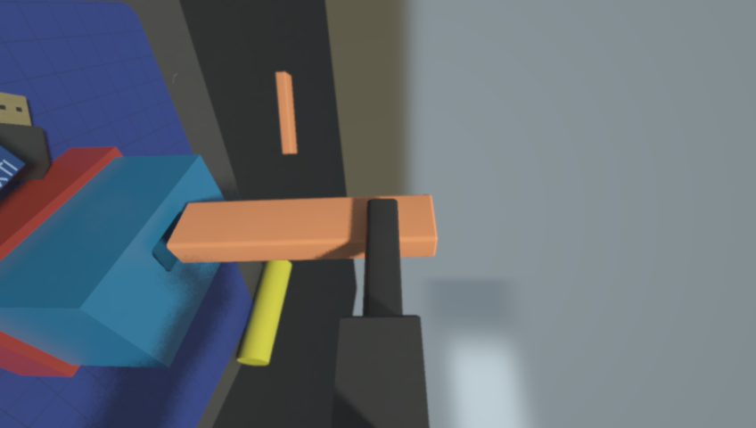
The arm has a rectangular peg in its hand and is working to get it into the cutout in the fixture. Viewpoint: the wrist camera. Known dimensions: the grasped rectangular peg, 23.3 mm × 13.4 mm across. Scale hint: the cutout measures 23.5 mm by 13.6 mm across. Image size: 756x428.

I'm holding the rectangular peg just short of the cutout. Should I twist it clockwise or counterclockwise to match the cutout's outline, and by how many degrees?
Clockwise, 6 degrees.

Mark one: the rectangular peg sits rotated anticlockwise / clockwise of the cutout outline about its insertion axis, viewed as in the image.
anticlockwise

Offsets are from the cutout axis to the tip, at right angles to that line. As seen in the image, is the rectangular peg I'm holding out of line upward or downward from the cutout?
upward

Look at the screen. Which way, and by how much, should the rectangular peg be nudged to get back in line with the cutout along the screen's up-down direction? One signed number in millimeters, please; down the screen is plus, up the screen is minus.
+3.5 mm

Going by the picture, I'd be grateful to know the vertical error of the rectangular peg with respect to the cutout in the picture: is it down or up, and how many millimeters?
Up, 3.5 mm
